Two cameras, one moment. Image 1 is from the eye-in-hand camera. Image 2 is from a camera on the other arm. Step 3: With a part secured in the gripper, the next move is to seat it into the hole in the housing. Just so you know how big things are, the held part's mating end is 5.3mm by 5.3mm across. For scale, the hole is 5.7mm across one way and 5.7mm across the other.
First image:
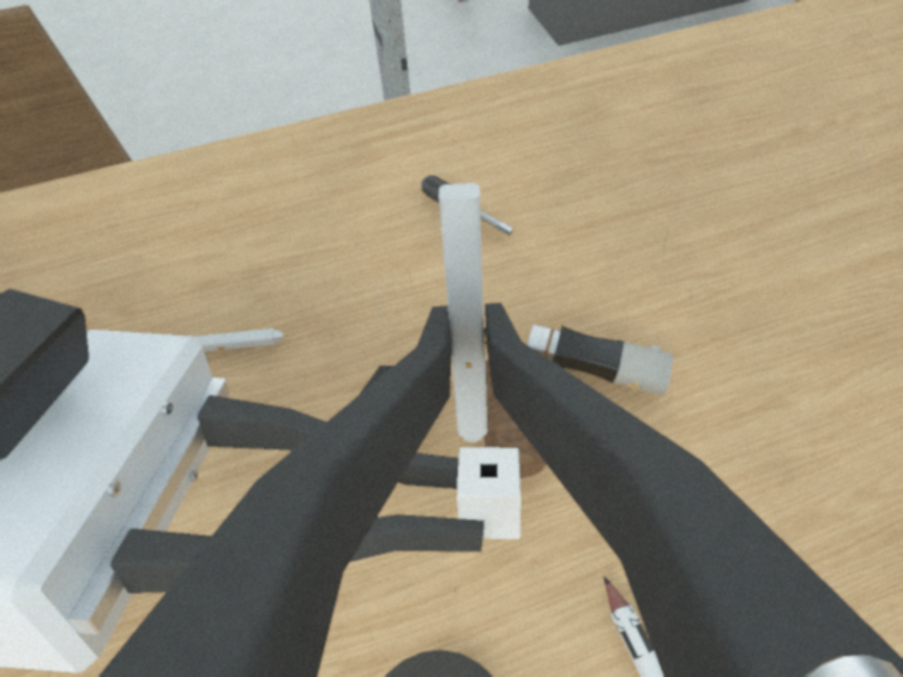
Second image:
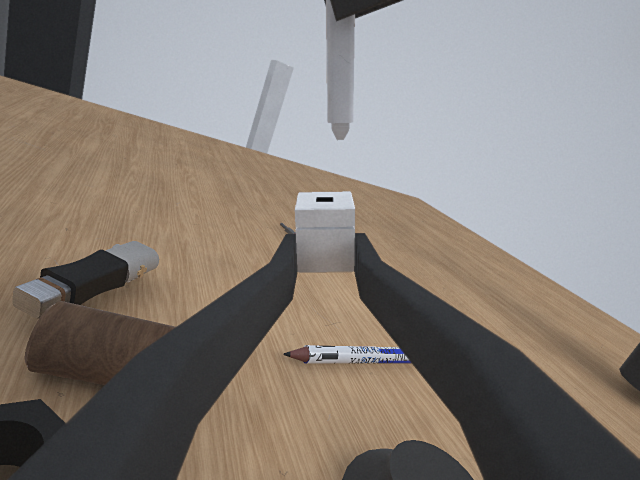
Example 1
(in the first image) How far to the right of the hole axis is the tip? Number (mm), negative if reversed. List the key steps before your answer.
Tip at [473, 439], hole at [488, 470]
Gap along the axis ≈ 20.9 mm
Pushed straight in, it lands at [475, 483]
Its miss has a component of 13.6 px left
Scale that way ≈ 3.12 px/mm
Offset = 13.6 / 3.12 = 4.4 mm
Answer: -4.4
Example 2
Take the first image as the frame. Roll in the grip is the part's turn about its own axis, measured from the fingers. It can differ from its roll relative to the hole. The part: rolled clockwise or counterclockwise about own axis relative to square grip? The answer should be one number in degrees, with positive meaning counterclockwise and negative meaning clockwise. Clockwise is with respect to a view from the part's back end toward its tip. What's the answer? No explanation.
-2
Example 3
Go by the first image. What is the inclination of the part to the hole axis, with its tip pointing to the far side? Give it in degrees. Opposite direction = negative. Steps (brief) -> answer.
If it were straight, the part would be seen about 42° from end-on
It's seen about 42° from end-on
Its back end leans 42 - 42 = 0°
Answer: 0
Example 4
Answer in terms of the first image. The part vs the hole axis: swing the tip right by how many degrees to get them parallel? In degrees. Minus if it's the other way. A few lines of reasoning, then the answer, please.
Tip at [473, 439]
50 mm back along its center line: [465, 297]
If it were straight, that would be at [465, 297]
The difference has a component of 0.0 px left
At about 4.2 px/mm, that's 0.0 / 4.2 = 0.0 mm
Its back end leans asin(0.0 / 50) = 0° that way
Answer: 0
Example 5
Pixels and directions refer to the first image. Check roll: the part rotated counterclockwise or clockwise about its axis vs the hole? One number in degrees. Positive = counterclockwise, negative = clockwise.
2
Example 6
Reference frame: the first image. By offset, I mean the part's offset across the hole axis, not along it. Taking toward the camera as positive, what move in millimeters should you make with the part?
-4.9 mm
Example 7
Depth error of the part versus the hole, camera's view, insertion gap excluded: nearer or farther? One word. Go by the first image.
nearer
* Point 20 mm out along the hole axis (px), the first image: [487, 428]
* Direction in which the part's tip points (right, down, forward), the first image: [0.06, 0.79, 0.61]
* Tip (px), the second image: [340, 139]
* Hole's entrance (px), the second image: [324, 199]
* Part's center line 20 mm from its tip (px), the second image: [340, 70]
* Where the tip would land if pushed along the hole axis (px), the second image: [339, 202]
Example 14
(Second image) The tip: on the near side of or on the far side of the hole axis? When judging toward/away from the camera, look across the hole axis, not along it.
Near side
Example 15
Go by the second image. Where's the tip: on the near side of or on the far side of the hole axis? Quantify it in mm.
4.0 mm to the near side
